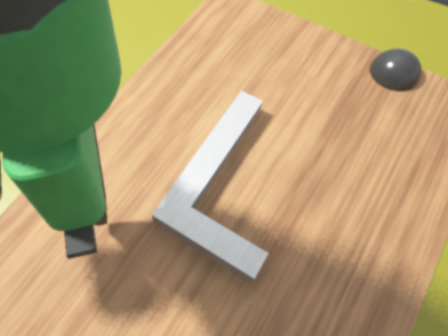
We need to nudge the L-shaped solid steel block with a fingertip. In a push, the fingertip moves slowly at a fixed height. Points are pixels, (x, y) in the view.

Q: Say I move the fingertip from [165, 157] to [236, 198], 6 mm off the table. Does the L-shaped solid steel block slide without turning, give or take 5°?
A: Yes.
